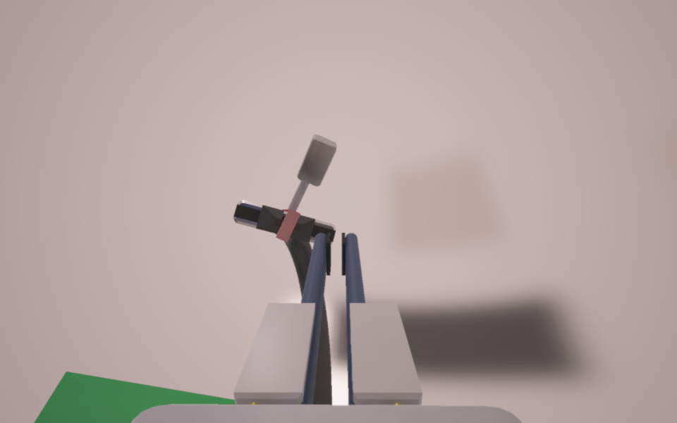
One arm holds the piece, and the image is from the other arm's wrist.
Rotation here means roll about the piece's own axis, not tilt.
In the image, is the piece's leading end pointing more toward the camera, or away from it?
Toward

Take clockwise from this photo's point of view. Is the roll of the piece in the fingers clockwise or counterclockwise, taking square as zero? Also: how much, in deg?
Clockwise, 10°

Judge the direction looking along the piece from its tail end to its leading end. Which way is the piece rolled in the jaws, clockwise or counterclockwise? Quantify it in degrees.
Counterclockwise, 10°
